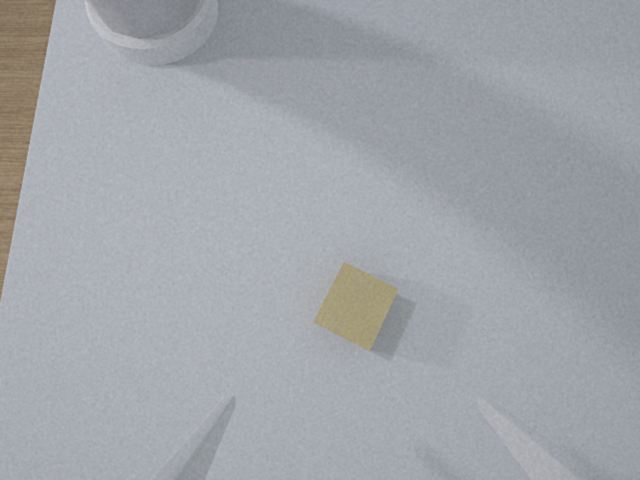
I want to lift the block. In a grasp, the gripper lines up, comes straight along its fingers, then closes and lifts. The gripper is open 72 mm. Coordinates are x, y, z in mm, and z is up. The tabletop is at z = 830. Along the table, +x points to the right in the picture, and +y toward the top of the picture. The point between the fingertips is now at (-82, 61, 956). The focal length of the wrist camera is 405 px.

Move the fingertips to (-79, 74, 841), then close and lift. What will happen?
It slips out as the fingers close.
